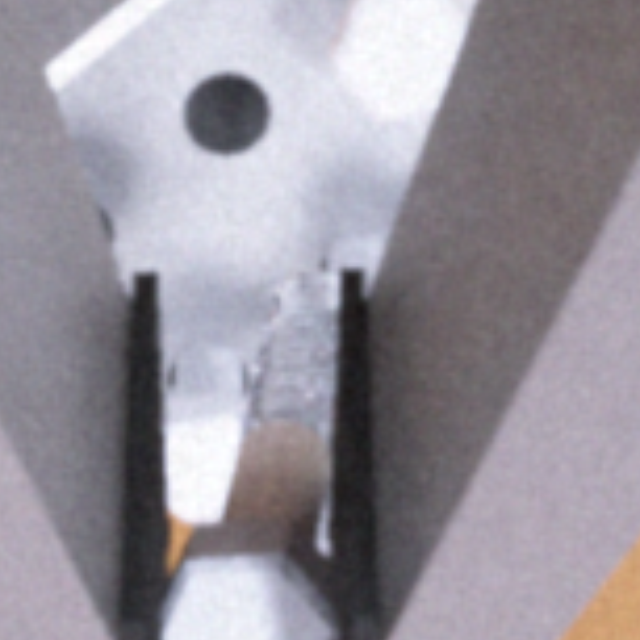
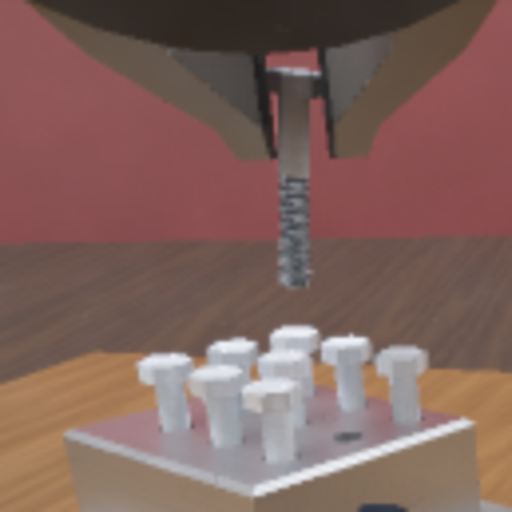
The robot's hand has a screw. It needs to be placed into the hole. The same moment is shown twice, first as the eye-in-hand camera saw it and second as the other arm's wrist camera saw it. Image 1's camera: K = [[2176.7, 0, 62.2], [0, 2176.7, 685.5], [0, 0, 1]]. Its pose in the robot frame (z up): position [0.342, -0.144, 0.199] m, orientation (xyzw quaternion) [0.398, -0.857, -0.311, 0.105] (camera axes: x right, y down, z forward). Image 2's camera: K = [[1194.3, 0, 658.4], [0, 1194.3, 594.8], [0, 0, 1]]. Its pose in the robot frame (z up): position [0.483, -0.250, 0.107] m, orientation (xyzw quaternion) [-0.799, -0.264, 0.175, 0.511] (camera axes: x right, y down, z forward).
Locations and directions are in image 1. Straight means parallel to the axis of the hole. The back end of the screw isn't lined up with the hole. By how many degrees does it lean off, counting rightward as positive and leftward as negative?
-7°
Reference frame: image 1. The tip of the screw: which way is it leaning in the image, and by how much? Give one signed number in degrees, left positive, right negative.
-7°
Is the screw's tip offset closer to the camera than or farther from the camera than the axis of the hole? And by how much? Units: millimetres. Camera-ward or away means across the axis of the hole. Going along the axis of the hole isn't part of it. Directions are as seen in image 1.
1 mm farther
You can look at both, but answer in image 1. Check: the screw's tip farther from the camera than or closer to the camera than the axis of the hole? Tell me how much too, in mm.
1 mm farther
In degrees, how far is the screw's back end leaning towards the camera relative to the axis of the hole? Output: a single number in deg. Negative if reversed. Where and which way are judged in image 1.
1
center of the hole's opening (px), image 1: [226, 114]
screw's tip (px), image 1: [316, 307]
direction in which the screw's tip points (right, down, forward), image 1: [0.19, -0.59, 0.78]
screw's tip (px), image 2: [295, 284]
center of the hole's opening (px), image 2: [347, 437]
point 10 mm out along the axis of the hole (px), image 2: [341, 389]
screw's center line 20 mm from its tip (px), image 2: [294, 178]
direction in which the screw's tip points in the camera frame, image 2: [-0.11, 0.91, 0.41]
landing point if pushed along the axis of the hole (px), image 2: [316, 438]
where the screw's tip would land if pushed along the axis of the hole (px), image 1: [306, 118]
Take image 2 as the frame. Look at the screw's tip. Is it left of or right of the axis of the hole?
left
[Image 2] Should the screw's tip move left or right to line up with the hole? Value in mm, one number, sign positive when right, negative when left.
6
